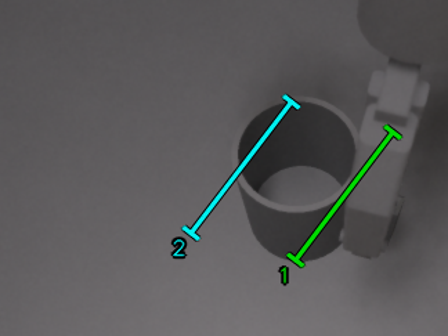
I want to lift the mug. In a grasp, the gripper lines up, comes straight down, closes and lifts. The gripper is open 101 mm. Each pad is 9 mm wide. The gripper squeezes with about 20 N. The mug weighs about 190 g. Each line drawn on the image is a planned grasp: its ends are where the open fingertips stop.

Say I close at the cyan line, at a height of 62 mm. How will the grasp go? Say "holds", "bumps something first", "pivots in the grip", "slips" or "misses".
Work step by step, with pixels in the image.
Open fingertips: (191, 233) and (291, 101)
Way in: clear.
The fingers overlap it by 25 mm from their tips.
They meet a corner or a slope.
That's too steep for friction to hold.
Answer: slips
